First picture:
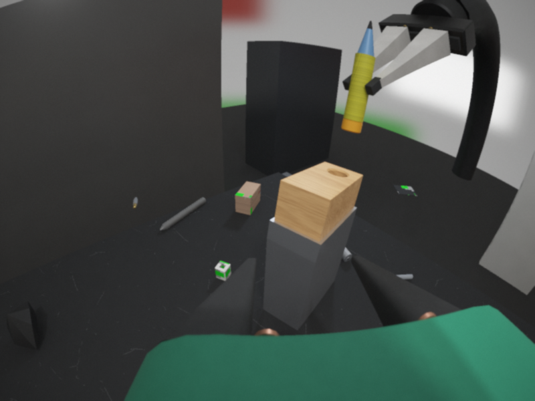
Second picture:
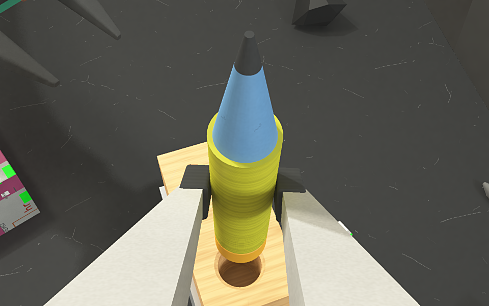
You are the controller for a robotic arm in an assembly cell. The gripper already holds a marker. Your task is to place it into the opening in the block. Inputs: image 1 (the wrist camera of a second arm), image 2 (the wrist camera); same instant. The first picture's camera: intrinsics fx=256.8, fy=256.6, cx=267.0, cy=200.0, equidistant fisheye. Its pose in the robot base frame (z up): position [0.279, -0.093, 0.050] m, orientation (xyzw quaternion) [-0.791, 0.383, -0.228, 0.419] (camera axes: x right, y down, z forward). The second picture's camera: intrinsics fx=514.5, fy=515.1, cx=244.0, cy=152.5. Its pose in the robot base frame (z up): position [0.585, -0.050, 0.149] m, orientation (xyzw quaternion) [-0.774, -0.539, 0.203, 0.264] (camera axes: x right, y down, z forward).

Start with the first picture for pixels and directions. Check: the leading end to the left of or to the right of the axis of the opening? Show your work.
Leading end at [350, 130], opening at [338, 172]
Gap along the axis ≈ 40.3 mm
Pushed straight in, it lands at [341, 172]
Its miss has a component of 3.0 px right
Scale that way ≈ 1.06 px/mm
Offset = 3.0 / 1.06 = 2.8 mm
Answer: right
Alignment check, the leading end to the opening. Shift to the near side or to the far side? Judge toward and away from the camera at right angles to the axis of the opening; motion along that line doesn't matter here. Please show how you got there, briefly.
The first picture: leading end at [350, 130], opening at [338, 172]
The second picture: leading end at [240, 238], opening at [239, 264]
Let g be the gap along the axis, d the offset away from the first picture's camera, and s the offset to the right in the first picture
s ≈ 2.9 mm
In the first picture it looks 39.6 mm out along the axis: 0.96 g + 0.29 d = 39.6
In the second picture it looks 8.8 mm out along the axis: 0.33 g - 0.74 d - 0.59 s = 8.8
Solving: g = 40.1 mm, d = 3.7 mm
Answer: near side
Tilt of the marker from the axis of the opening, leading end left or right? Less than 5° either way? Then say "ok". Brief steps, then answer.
Leading end at [350, 130]
50 mm back along its center line: [361, 77]
If it were straight, that would be at [361, 76]
The difference has a component of 0.6 px right
At about 1.14 px/mm, that's 0.6 / 1.14 = 0.5 mm
Its tail end leans asin(0.5 / 50) = 1° that way, so its leading end points left
Answer: ok
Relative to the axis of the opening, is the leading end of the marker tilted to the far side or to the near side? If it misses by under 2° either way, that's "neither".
neither
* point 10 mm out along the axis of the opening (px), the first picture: [340, 162]
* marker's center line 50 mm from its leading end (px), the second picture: [243, 173]
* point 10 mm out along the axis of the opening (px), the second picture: [240, 256]
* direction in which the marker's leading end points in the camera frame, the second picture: [-0.02, 0.50, 0.87]
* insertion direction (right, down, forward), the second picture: [-0.02, 0.52, 0.86]
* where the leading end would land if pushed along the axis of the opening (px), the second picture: [239, 274]
